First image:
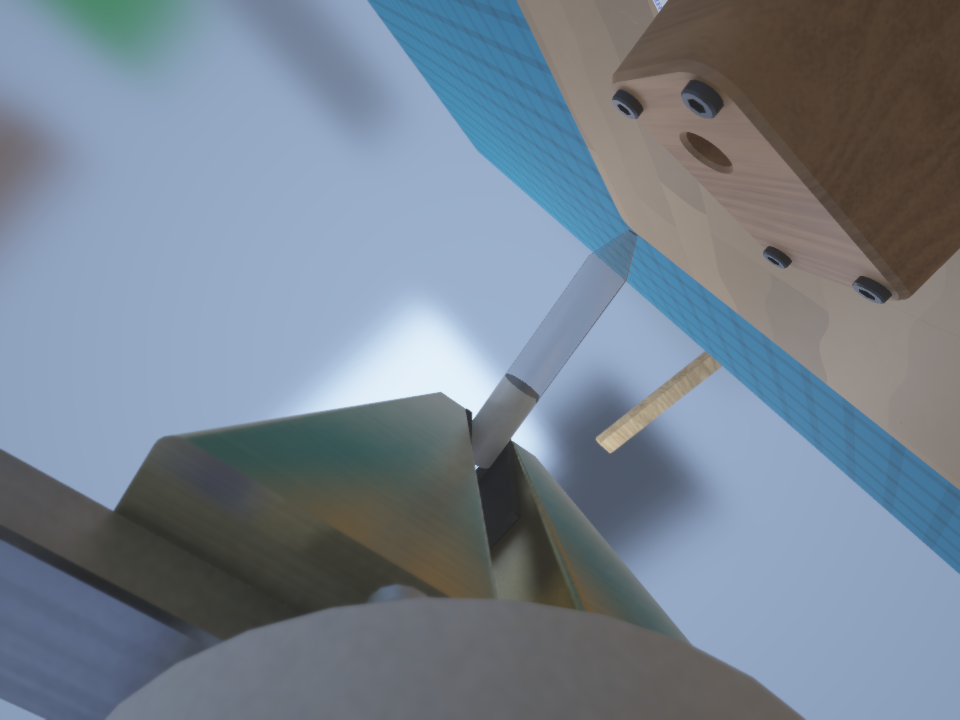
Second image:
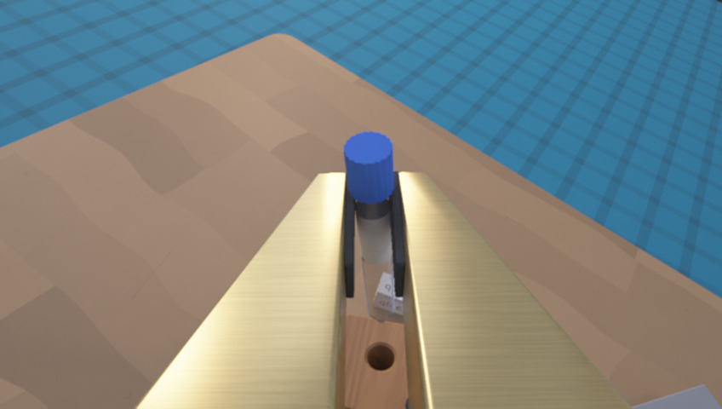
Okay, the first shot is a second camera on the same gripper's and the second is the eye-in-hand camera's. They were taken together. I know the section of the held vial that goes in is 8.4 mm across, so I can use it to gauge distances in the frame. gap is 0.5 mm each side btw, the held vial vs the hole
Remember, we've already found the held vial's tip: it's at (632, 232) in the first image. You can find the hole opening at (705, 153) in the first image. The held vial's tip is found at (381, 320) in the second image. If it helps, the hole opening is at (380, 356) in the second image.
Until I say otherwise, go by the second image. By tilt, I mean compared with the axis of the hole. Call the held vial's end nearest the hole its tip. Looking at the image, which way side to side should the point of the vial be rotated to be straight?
Left
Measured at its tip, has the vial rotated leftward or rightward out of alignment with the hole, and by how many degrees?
Rightward, 3°
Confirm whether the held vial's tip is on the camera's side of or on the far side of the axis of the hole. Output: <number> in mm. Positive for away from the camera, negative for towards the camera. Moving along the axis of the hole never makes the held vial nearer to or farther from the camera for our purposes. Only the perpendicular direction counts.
3.4
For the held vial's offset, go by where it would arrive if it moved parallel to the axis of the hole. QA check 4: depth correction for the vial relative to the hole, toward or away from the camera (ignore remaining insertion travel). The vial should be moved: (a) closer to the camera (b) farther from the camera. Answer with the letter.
a
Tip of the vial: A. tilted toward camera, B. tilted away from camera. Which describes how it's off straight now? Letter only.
B
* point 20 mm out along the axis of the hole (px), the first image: (626, 249)
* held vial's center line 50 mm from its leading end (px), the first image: (482, 442)
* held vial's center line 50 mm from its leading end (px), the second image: (373, 215)
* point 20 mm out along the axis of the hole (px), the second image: (381, 324)
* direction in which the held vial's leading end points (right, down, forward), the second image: [0.06, 0.69, 0.73]
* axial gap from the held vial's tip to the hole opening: 16.7 mm
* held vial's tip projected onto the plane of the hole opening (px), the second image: (380, 347)
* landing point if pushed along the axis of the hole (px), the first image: (697, 154)
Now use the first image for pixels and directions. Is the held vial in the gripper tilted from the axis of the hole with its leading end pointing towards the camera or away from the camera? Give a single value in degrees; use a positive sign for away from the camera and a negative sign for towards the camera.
1
